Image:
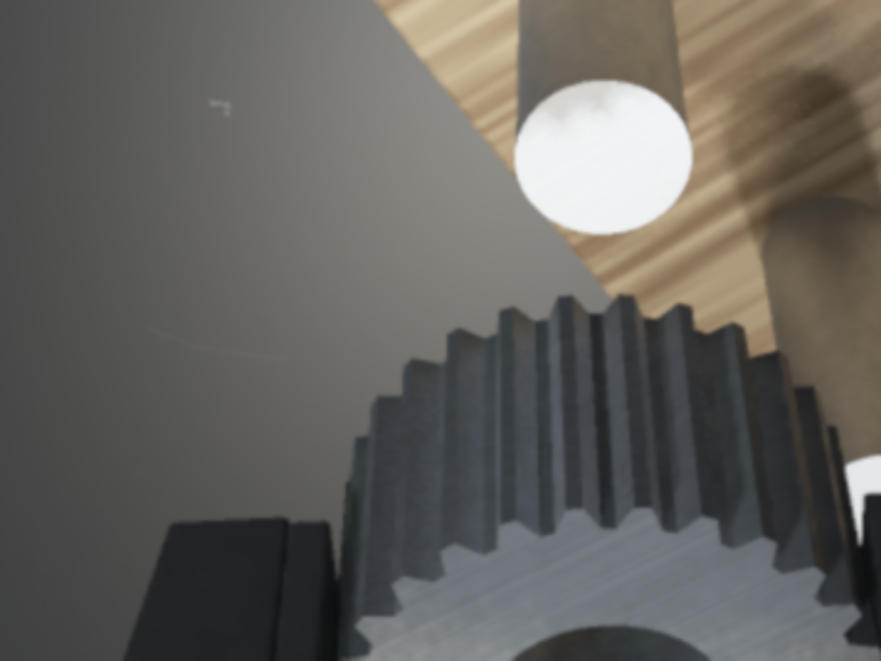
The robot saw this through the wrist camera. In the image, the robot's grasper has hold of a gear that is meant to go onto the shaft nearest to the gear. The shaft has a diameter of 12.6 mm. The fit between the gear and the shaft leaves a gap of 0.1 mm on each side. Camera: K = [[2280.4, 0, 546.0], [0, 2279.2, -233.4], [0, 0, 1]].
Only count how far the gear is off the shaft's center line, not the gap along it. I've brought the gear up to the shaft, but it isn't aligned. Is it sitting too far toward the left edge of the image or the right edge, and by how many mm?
The left edge, 1 mm
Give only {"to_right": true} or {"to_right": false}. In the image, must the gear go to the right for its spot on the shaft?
{"to_right": true}
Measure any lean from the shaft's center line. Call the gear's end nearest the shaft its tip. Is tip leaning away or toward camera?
toward
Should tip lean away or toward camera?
away
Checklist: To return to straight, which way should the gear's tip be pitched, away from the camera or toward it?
The tip should be pitched 4.8° away from the camera.
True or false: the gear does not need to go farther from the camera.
False
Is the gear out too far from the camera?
No
